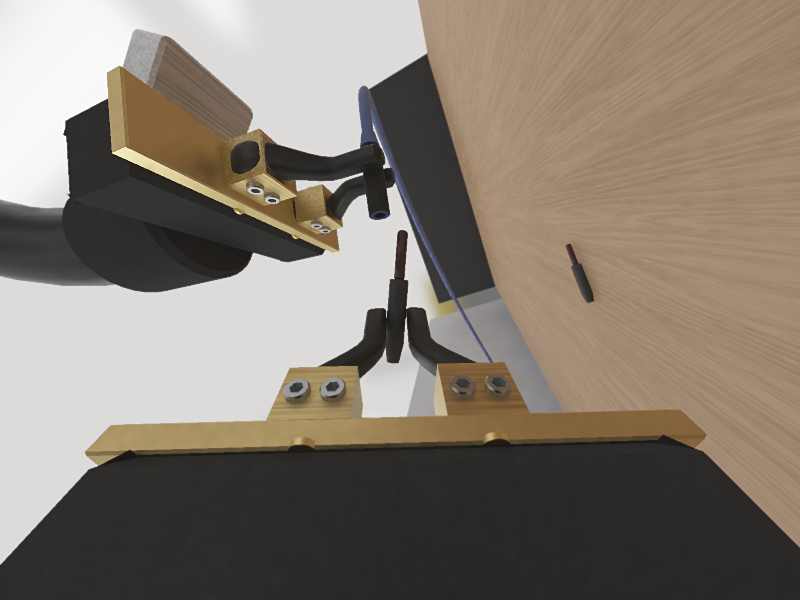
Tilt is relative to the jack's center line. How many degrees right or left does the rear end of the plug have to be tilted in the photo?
13° right.

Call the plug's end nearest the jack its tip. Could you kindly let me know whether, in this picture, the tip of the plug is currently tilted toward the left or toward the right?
The tip is tilted toward the right.

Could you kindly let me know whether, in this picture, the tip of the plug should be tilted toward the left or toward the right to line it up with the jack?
The tip should be tilted toward the left.

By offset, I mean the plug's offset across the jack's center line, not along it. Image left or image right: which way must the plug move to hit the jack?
Image left

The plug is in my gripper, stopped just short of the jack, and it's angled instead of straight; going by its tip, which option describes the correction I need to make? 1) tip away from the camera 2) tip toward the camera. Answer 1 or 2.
1

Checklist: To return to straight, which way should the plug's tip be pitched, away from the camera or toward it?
The tip should be pitched 5° away from the camera.

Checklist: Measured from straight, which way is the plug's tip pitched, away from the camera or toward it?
The tip is pitched 5° toward the camera.

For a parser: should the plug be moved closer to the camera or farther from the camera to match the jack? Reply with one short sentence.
It should be moved farther from the camera.

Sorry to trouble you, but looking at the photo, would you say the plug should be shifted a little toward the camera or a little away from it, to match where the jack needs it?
away

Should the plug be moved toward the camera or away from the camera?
away from the camera
